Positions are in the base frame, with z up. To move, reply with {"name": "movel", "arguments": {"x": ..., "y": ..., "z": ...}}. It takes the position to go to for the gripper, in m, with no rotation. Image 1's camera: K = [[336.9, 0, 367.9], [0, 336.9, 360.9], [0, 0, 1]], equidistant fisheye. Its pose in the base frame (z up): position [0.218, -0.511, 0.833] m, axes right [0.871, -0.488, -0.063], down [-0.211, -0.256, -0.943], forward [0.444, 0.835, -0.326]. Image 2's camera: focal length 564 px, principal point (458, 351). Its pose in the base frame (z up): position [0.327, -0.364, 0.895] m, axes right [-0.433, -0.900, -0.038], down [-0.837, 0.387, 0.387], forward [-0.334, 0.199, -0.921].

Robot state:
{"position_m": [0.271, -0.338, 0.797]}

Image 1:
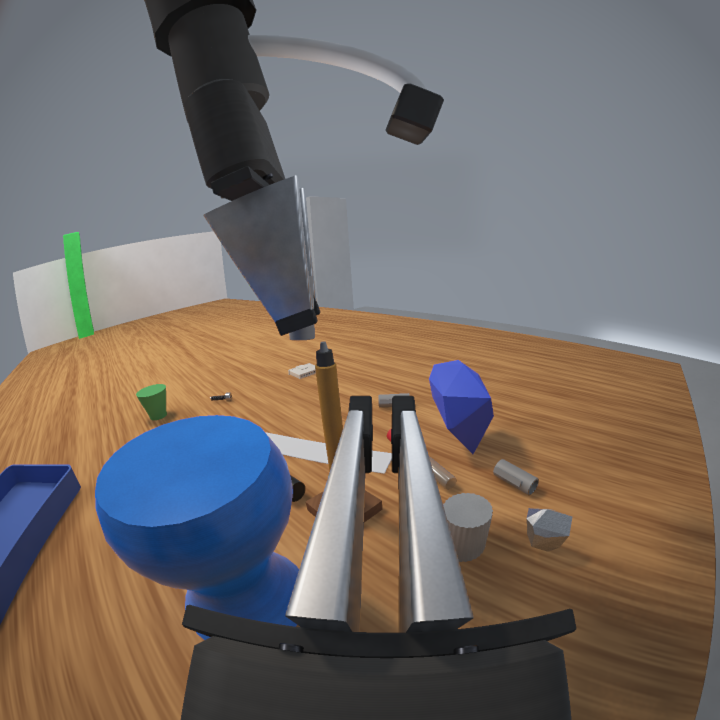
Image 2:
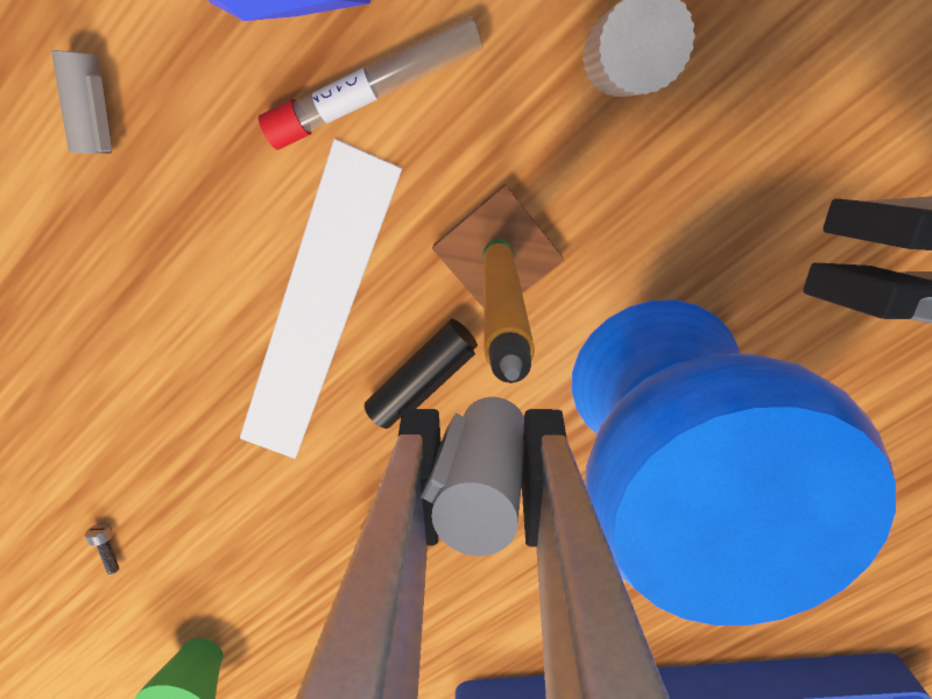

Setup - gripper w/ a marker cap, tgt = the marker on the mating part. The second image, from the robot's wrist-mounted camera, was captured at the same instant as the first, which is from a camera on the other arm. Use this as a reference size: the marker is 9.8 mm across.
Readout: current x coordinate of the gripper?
0.271 m
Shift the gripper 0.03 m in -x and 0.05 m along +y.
{"name": "movel", "arguments": {"x": 0.241, "y": -0.288, "z": 0.797}}
